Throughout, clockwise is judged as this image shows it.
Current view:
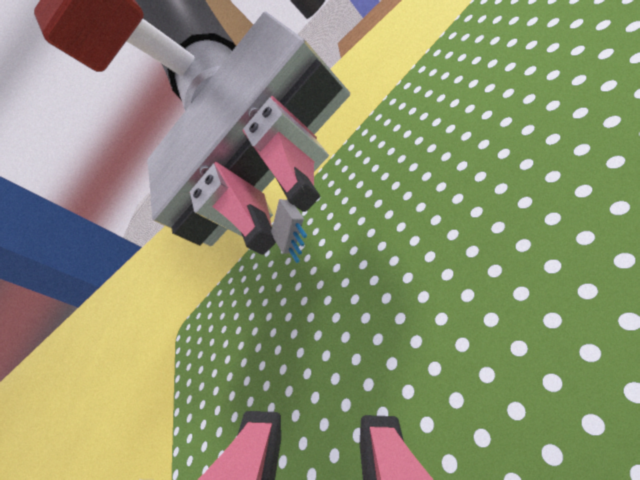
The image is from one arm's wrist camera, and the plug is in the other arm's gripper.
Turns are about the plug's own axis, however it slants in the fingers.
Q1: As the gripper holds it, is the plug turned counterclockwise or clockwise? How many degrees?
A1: 30.2° counterclockwise
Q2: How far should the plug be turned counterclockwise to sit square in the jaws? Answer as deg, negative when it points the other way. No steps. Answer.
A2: -30.2
